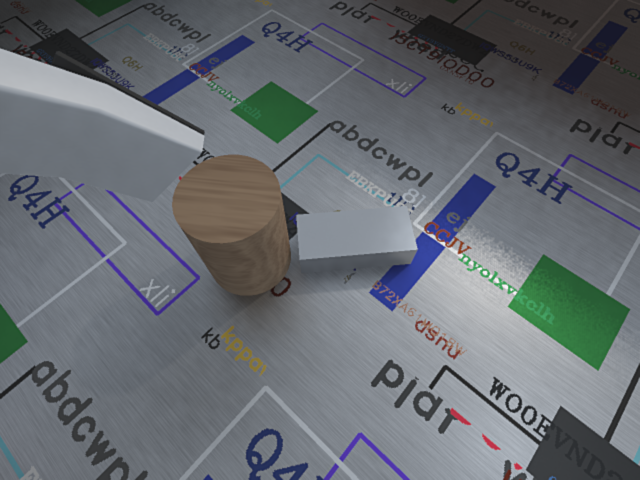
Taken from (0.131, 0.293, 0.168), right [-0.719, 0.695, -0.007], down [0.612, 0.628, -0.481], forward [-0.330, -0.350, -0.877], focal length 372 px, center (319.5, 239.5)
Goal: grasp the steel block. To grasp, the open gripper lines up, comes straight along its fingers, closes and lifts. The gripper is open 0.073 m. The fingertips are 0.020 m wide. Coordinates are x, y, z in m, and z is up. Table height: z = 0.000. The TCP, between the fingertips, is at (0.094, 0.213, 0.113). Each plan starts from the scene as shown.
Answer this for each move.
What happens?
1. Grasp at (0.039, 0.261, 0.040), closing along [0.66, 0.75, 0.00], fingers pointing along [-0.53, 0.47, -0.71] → The fingers miss it, and close on air.
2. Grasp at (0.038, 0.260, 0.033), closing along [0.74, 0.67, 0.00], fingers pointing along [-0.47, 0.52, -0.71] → The fingers miss it, and close on air.
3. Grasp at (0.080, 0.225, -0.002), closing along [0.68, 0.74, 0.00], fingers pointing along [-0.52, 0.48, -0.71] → A finger hits the table on the way in.
